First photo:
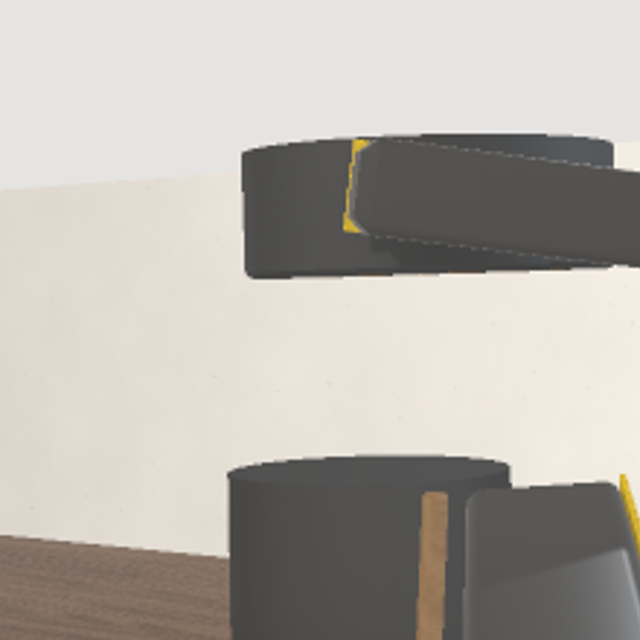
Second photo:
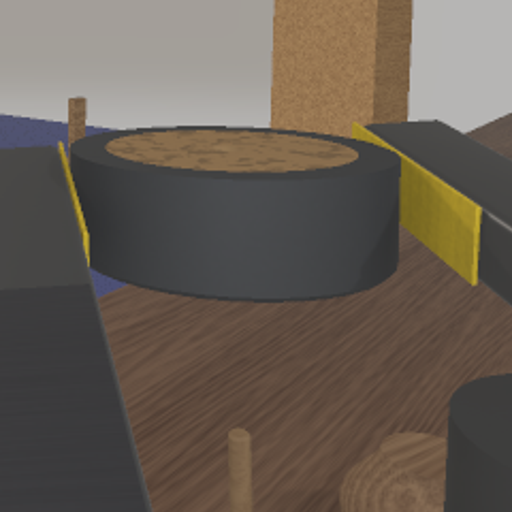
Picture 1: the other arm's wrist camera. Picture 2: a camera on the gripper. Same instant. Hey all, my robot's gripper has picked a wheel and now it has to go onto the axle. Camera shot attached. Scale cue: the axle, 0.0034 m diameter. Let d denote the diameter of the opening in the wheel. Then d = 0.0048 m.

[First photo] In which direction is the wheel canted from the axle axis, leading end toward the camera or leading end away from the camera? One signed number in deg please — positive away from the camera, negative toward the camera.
-3
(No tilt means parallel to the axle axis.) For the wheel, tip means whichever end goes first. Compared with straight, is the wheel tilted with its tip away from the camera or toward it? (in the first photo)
It's tilted with its tip toward the camera.
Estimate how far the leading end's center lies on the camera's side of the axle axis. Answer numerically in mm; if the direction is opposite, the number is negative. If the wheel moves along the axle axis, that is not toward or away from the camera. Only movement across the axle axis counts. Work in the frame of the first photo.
0.8
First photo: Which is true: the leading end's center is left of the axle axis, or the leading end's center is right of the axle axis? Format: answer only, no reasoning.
left
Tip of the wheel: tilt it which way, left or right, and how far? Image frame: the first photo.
4° to the left
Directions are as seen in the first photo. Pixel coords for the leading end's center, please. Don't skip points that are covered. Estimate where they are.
(432, 273)
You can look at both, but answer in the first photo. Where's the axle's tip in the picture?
(435, 493)
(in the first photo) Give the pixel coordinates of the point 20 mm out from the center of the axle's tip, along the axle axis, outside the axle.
(442, 337)
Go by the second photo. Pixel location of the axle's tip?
(239, 432)
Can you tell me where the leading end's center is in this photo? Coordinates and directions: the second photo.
(226, 251)
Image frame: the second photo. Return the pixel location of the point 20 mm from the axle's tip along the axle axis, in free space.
(235, 306)
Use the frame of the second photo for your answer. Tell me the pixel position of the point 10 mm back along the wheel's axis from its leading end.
(227, 184)
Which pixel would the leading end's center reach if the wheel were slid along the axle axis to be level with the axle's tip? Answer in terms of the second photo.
(231, 426)
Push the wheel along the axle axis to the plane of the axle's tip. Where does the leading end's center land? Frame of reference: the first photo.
(422, 493)
